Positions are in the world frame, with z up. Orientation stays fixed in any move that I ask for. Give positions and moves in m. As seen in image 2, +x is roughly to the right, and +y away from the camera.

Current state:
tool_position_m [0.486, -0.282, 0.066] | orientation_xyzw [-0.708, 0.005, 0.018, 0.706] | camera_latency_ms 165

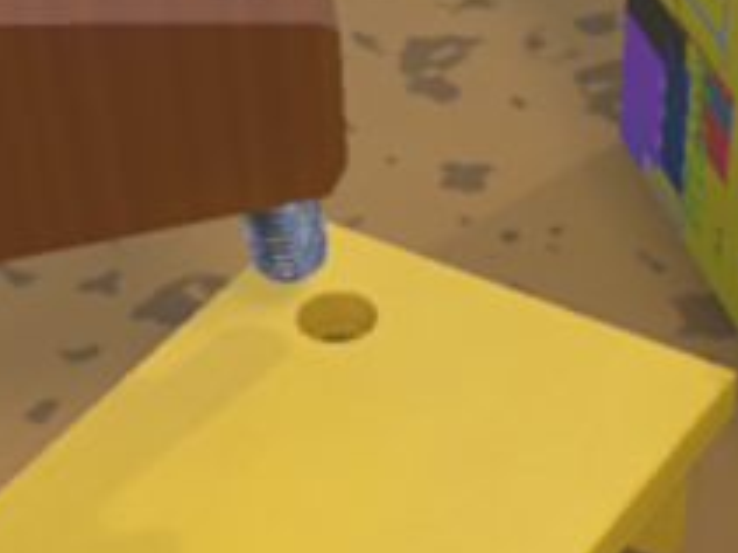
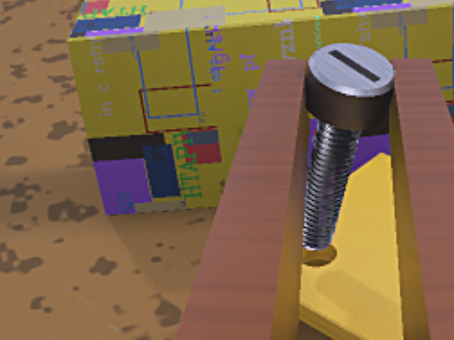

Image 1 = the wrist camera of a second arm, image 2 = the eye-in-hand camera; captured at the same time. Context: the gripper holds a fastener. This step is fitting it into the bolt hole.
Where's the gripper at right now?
[0.486, -0.282, 0.066]

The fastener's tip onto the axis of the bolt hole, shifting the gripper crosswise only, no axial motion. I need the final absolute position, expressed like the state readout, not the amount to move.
[0.486, -0.278, 0.066]
